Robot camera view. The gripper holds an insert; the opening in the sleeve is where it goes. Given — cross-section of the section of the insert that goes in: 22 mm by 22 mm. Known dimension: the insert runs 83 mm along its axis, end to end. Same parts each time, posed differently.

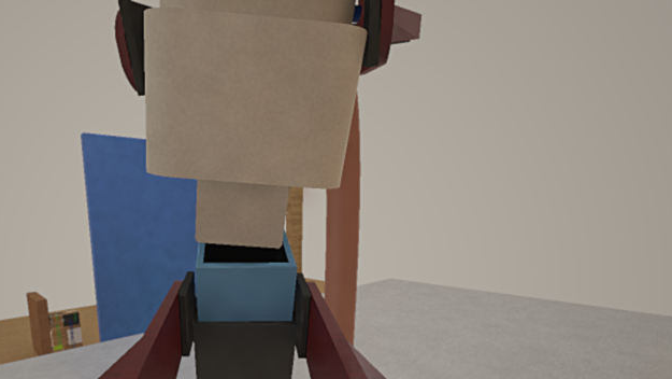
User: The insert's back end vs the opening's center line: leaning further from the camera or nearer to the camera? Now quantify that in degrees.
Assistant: further, 8°

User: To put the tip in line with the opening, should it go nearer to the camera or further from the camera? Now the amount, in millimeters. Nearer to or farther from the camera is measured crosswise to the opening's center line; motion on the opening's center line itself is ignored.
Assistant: further, 0.2 mm

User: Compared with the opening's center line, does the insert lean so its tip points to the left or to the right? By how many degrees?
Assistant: left, 4°
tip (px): (238, 234)

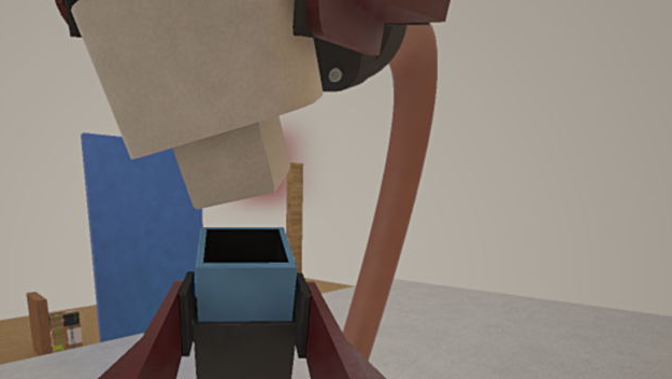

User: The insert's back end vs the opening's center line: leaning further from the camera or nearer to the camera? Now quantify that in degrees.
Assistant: further, 5°

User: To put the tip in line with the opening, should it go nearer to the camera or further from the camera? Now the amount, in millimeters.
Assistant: nearer, 2.8 mm

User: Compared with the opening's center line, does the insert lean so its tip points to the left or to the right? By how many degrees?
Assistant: right, 17°
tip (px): (245, 189)

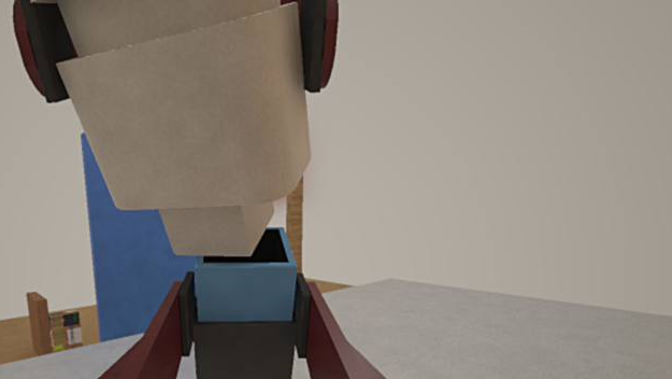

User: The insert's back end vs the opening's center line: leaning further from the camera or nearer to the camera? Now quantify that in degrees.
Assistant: nearer, 4°

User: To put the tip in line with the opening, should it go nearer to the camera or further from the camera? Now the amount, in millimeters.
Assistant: further, 1.3 mm

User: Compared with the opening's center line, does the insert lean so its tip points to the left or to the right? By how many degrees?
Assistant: right, 12°
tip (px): (226, 235)

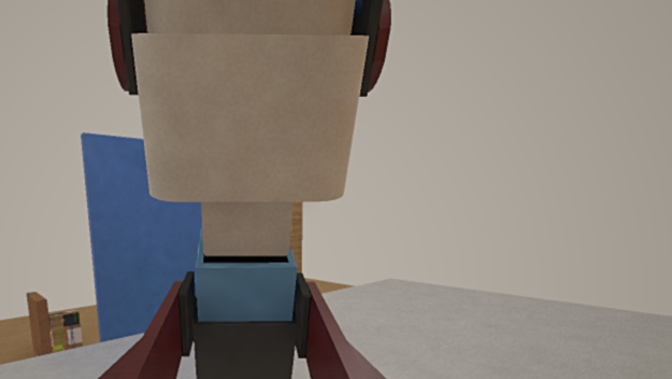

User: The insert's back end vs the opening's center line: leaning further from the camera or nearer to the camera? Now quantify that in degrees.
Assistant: 0°

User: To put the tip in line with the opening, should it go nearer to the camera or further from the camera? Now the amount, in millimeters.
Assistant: 0.0 mm

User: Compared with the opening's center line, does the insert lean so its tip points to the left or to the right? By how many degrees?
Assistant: 0°
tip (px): (244, 238)

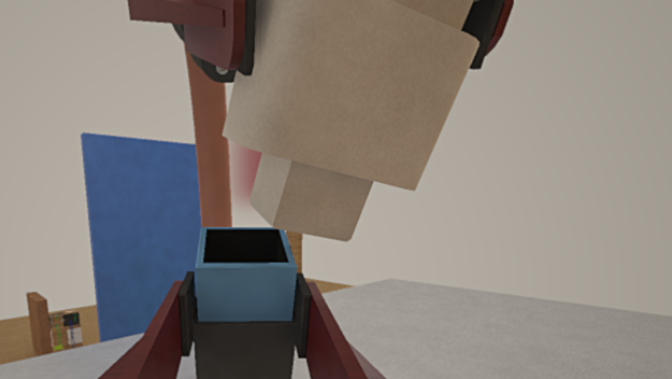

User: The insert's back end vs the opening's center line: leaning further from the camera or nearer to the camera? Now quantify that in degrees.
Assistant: further, 9°

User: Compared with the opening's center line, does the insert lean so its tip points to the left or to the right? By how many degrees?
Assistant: left, 13°
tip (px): (296, 222)

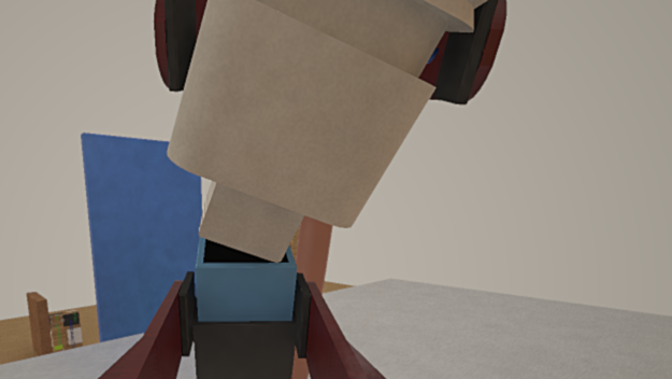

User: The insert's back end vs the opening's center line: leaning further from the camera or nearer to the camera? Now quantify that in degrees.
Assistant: nearer, 3°

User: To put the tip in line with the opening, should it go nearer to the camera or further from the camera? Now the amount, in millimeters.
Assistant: further, 1.9 mm

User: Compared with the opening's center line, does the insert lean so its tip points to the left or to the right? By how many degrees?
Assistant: left, 20°
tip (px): (239, 231)

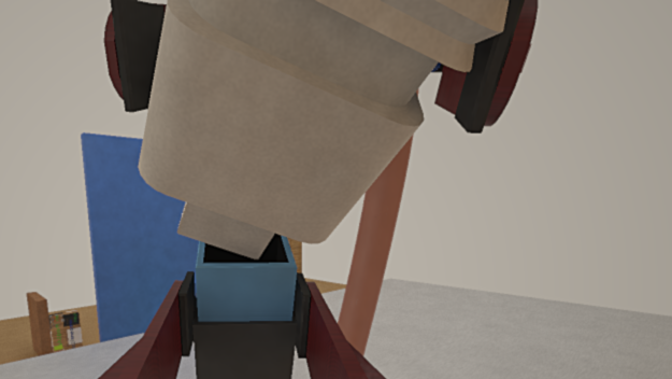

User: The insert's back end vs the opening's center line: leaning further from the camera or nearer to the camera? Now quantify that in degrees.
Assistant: nearer, 24°

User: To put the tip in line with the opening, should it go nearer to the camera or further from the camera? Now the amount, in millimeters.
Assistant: nearer, 0.2 mm

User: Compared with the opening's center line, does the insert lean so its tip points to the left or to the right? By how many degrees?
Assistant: left, 19°
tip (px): (223, 218)

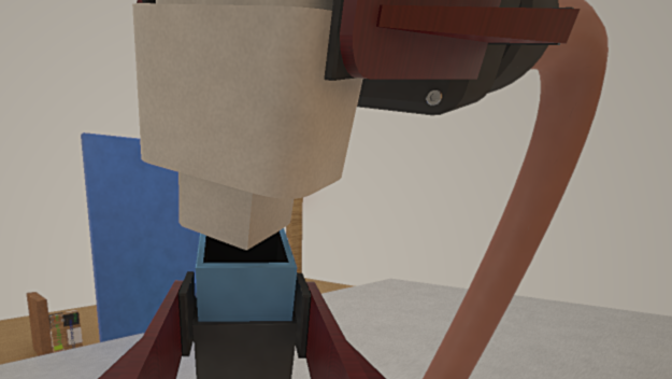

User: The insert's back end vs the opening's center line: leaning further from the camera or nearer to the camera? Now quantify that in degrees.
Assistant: 0°

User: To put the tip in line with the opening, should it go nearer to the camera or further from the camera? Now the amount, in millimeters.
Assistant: further, 0.4 mm

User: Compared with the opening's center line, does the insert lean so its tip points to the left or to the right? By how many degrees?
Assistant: left, 4°
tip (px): (235, 226)
